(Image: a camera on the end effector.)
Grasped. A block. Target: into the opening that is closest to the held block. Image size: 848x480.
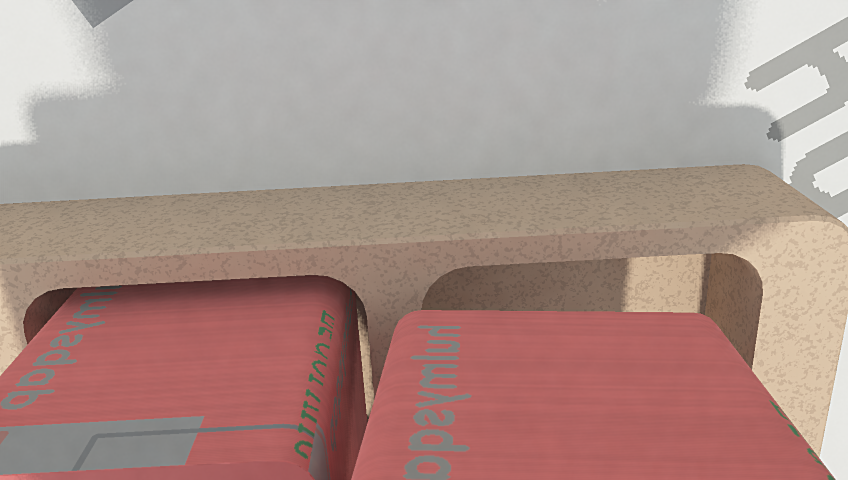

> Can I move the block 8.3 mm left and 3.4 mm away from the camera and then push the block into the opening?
Not yet. That move goes the wrong way. Tilt the block's rear end 3° right and 9° away from the camera, pivoting on its leading end. Shift the block 8.3 mm right and 3.4 mm away from the camera. Then slide it straight in.
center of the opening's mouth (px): [587, 405]
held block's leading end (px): [551, 455]
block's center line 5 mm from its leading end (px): [553, 473]
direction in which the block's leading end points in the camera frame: [0.08, -0.28, 0.96]
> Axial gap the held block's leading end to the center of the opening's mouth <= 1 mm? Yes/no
no
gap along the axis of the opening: 13.8 mm
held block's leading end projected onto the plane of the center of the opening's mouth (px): [537, 403]
